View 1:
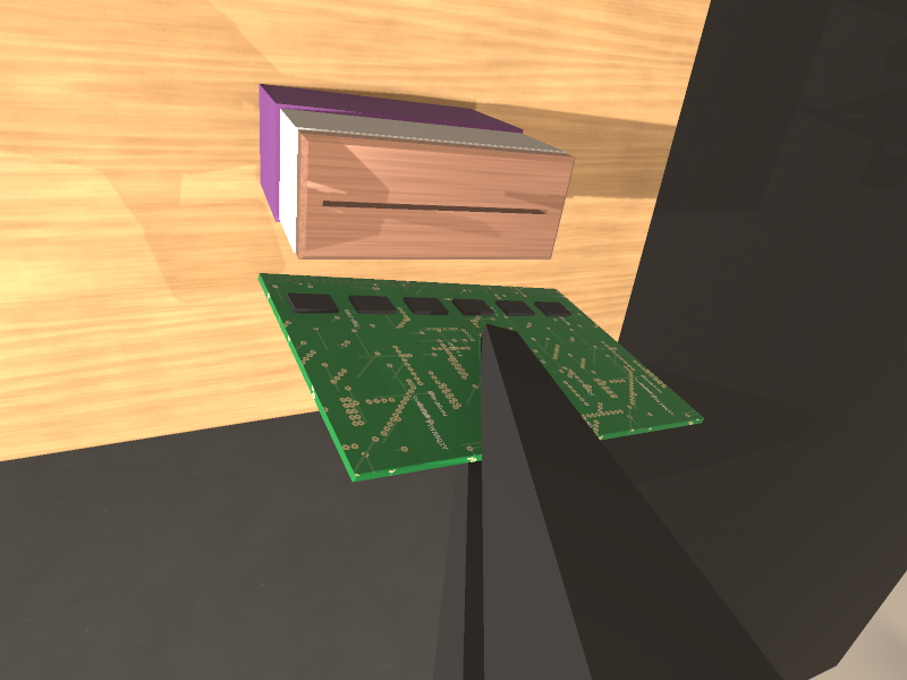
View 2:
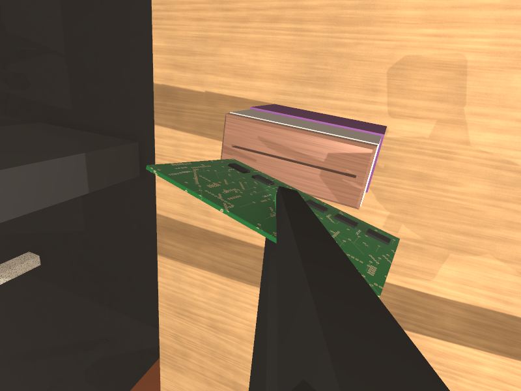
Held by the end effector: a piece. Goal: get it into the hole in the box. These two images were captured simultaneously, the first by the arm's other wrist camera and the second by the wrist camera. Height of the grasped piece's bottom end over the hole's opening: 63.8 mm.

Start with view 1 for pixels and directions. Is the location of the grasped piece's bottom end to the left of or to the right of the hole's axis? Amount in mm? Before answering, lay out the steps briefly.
Leading end at [432, 284], hole at [444, 208]
Gap along the axis ≈ 63.8 mm
Pushed straight in, it lands at [369, 211]
Its miss has a component of 75.6 px left
Scale that way ≈ 2.64 px/mm
Offset = 75.6 / 2.64 = 28.6 mm
Answer: 28.6 mm left

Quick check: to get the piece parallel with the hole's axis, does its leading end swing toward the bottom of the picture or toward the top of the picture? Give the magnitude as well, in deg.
8° down

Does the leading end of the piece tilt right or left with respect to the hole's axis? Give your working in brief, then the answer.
Leading end at [432, 284]
20 mm back along its center line: [468, 326]
If it were straight, that would be at [461, 318]
The difference has a component of 8.2 px right
At about 3.93 px/mm, that's 8.2 / 3.93 = 2.1 mm
Its rear end leans asin(2.1 / 20) = 6° that way, so its leading end points left
Answer: Left

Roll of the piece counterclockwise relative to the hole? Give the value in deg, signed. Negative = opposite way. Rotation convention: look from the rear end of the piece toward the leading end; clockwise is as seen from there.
-8

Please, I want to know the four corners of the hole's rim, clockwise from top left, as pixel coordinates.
[328, 200], [543, 209], [542, 214], [328, 206]

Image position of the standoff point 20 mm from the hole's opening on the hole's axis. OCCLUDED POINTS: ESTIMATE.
[466, 225]

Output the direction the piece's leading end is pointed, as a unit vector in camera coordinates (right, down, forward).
[-0.47, -0.58, 0.67]

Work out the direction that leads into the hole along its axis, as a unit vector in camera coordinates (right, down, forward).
[-0.38, -0.49, 0.79]

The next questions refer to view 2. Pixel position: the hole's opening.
[289, 160]

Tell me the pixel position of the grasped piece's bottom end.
[307, 195]

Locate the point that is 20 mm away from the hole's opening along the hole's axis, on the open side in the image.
[280, 166]

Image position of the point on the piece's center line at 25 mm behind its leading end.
[286, 204]

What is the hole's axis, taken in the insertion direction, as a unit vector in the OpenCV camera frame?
[0.38, -0.29, 0.88]

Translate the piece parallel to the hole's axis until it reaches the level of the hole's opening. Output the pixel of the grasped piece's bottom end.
[331, 167]
